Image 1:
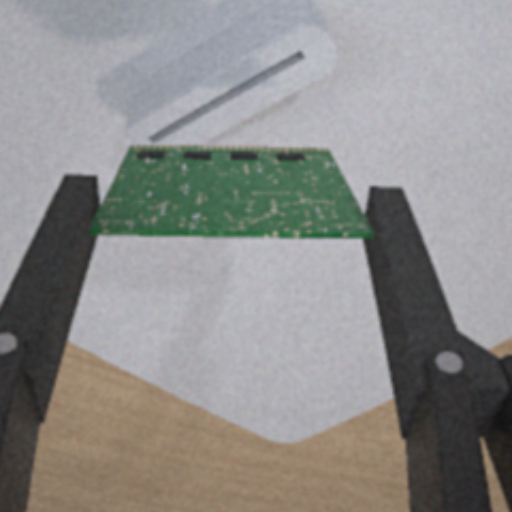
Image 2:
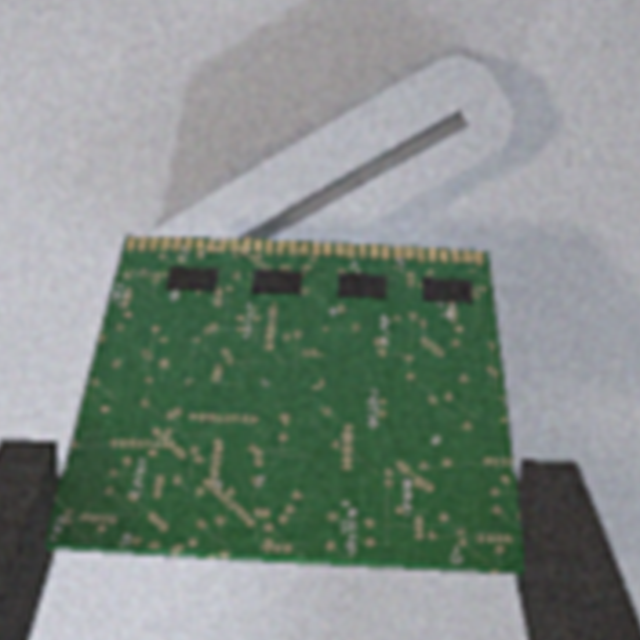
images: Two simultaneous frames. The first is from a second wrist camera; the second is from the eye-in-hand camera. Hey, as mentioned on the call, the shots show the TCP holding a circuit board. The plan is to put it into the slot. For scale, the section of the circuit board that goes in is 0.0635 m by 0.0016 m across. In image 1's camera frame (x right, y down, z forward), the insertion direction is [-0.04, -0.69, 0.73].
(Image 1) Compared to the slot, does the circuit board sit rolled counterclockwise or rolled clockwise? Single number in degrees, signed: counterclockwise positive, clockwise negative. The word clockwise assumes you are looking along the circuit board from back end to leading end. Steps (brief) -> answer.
Across its leading end, its midline runs from (133, 147) to (324, 150)
Matched to the slot, that would run from (151, 198) to (311, 96)
So it's rolled about 34° clockwise
=> -34

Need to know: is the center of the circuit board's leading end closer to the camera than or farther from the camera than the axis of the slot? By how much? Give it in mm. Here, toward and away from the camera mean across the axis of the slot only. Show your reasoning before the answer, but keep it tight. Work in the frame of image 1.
Image 1: leading end at (229, 148), slot at (223, 98)
Image 2: leading end at (306, 243), slot at (321, 198)
Let g be the gap along the axis, d the offset away from image 1's camera, and s the offset to the right in image 1
s ≈ 0.4 mm
In image 1 it looks 15.8 mm out along the axis: 0.55 g + 0.83 d = 15.8
In image 2 it looks 8.3 mm out along the axis: 0.23 g - 0.9 d + 0.37 s = 8.3
Solving: g = 30.6 mm, d = -1.2 mm
=> Closer, 1.2 mm

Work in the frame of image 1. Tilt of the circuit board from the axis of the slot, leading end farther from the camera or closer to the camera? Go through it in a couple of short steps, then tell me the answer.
If it were straight, the circuit board would be seen about 38° from end-on
It's seen about 16° from end-on
Its back end leans 38 - 16 = 22° closer to the camera, so its leading end points farther from the camera
=> Farther
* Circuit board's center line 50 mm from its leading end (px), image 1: (231, 204)
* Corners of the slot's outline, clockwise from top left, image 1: (147, 138), (300, 50), (306, 58), (153, 144)
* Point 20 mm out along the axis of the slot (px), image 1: (226, 131)
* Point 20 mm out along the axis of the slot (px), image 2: (313, 221)
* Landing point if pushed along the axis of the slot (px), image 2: (320, 205)
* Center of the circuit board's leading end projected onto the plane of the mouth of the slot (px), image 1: (224, 95)
